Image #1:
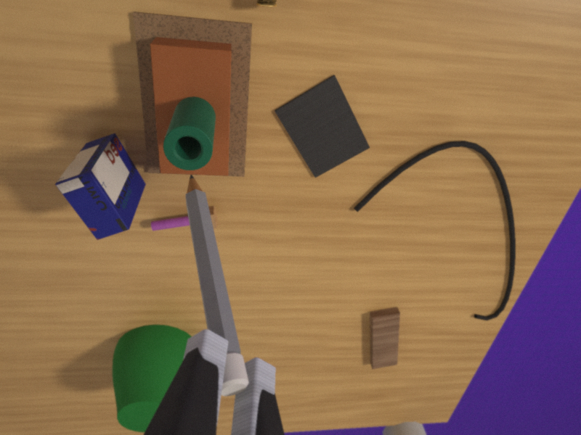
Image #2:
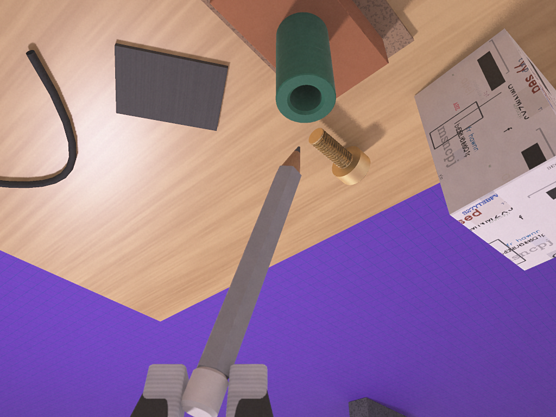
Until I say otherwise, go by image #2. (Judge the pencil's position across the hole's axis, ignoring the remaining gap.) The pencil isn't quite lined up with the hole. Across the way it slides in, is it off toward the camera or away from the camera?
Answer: away

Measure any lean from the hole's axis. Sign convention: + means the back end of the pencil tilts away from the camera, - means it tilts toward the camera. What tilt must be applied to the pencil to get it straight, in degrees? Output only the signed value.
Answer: +2

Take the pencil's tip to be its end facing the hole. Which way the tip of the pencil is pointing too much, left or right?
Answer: It points too much to the right.

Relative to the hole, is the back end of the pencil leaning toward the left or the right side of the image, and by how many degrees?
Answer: Toward the left side, 16 degrees

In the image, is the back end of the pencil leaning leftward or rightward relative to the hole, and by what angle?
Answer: Leftward, 16°

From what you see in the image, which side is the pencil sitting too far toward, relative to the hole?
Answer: The left

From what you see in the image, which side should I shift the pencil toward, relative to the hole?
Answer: The right
